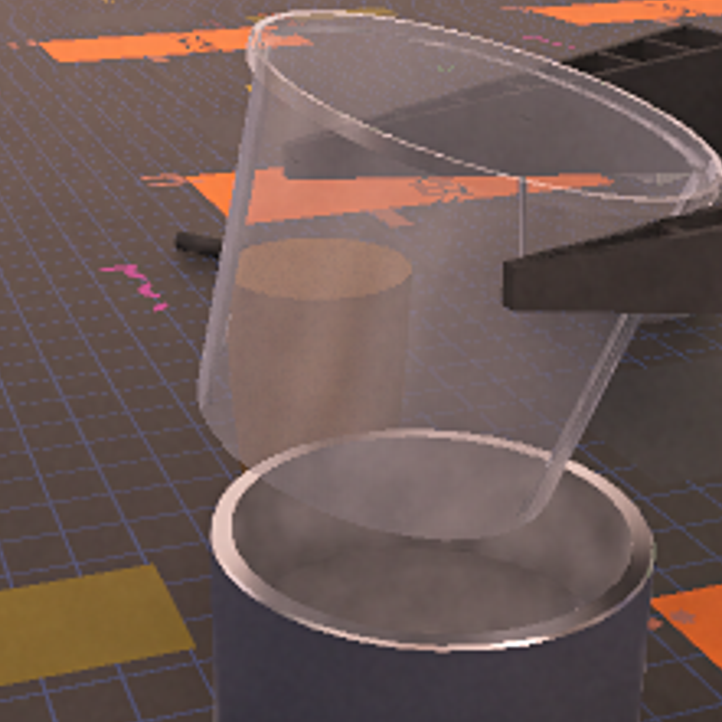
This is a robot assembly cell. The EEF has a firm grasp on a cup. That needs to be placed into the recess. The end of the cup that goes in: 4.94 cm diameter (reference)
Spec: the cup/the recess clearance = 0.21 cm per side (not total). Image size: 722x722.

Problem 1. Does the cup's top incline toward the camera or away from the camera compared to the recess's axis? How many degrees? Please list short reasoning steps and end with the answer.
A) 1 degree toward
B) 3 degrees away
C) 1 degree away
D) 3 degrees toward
If it were straight, the cup would be seen about 65° from end-on
It's seen about 62° from end-on
Its top leans 65 - 62 = 3° toward the camera, so its leading end points away from the camera
So: D
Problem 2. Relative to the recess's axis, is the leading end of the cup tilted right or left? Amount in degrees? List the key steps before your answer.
Leading end at (374, 427)
30 mm back along its center line: (441, 228)
If it were straight, that would be at (378, 214)
The difference has a component of 63.0 px right
At about 7.91 px/mm, that's 63.0 / 7.91 = 8.0 mm
Its top leans asin(8.0 / 30) = 15° that way, so its leading end points left
So: Left, 15 degrees
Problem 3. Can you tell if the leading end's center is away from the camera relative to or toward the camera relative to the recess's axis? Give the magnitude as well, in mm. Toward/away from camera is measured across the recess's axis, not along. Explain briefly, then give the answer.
Leading end at (374, 427), recess at (428, 522)
Gap along the axis ≈ 12.5 mm
Pushed straight in, it lands at (373, 509)
Its miss has a component of 10.8 px away from the camera
Scale that way ≈ 3.54 px/mm
Offset = 10.8 / 3.54 = 3.1 mm
So: Away, 3.1 mm
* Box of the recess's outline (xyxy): [231, 436, 632, 633]
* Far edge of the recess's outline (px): (427, 437)
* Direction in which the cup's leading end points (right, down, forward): [-0.24, 0.88, 0.42]
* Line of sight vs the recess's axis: 61 degrees
